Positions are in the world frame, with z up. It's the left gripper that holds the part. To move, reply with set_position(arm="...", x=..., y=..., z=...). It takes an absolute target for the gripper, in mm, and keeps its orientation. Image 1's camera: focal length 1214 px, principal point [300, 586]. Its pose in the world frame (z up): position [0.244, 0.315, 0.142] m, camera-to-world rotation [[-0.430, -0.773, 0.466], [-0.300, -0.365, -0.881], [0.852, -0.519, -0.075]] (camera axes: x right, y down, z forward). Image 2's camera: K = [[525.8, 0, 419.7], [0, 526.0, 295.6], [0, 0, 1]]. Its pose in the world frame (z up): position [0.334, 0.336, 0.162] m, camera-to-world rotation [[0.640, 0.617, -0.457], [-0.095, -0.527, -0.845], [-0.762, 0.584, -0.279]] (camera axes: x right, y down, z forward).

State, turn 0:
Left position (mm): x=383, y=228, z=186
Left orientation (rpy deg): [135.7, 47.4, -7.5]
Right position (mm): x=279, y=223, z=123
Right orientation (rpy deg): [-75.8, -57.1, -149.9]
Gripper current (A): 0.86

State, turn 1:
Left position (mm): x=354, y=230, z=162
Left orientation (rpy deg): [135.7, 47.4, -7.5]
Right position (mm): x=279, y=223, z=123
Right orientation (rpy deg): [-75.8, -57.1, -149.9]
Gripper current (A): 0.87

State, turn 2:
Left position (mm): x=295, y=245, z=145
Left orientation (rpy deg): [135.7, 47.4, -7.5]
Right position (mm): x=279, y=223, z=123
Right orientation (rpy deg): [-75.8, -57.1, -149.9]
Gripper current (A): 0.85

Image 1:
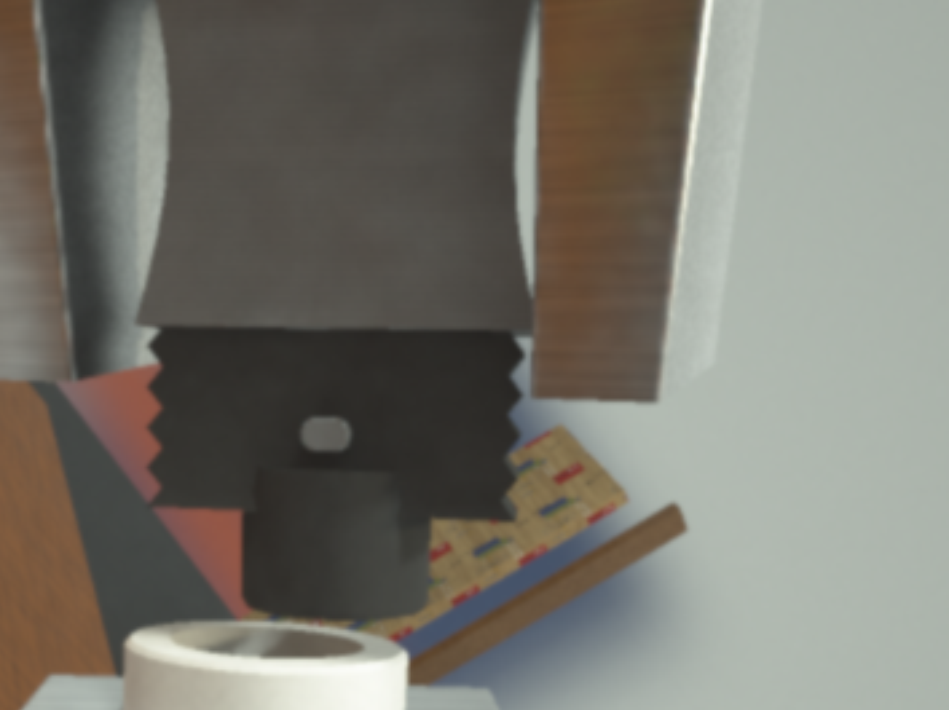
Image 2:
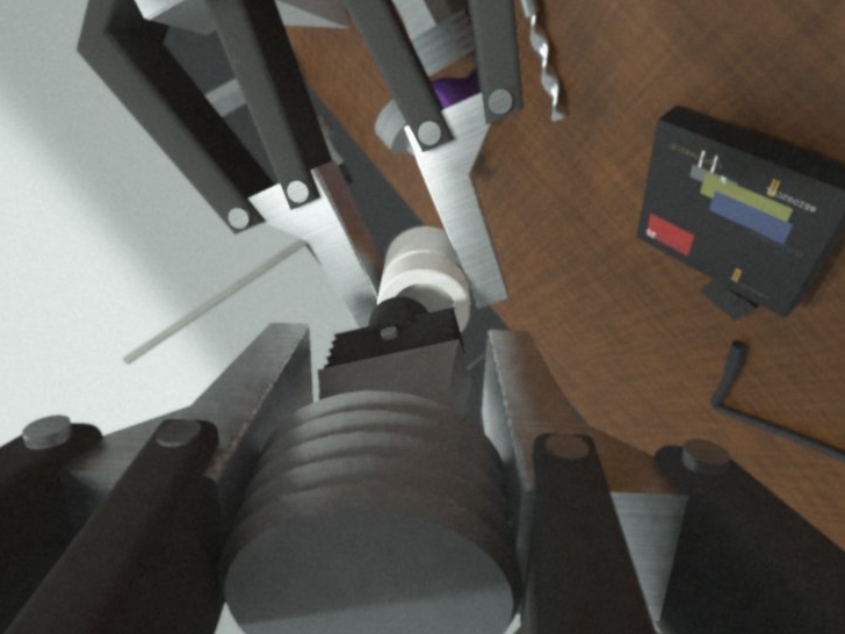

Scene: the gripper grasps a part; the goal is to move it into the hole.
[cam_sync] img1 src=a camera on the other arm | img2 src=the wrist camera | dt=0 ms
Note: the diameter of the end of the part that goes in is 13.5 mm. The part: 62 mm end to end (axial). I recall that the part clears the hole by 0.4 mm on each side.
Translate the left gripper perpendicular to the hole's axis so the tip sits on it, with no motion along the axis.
set_position(arm="left", x=298, y=245, z=141)
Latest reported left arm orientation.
[135.7, 47.4, -7.5]
